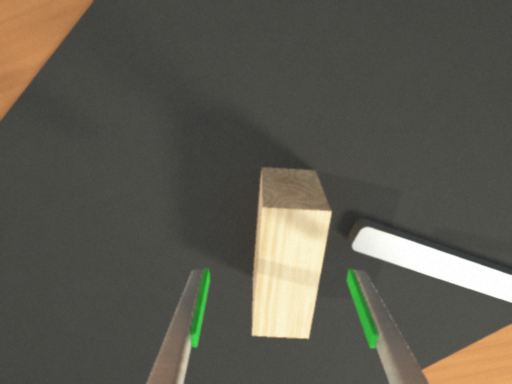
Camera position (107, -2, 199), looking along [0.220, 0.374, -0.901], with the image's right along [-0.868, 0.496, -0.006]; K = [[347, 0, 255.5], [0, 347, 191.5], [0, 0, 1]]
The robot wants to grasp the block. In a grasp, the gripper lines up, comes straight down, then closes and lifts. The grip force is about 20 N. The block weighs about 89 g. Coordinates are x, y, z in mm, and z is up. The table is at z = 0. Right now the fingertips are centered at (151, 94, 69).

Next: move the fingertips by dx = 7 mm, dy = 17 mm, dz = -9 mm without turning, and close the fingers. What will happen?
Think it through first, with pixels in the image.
Open fingertips: (218, 291) and (344, 292)
Their height above the table: 60 mm
Way in: clear.
Between the pads: nothing. They close 8 mm short of it.
Answer: The fingers miss it, and close on air.

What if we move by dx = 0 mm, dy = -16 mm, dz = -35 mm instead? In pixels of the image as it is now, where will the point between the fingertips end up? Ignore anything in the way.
(261, 211)

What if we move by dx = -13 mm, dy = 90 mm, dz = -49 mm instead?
(353, 312)
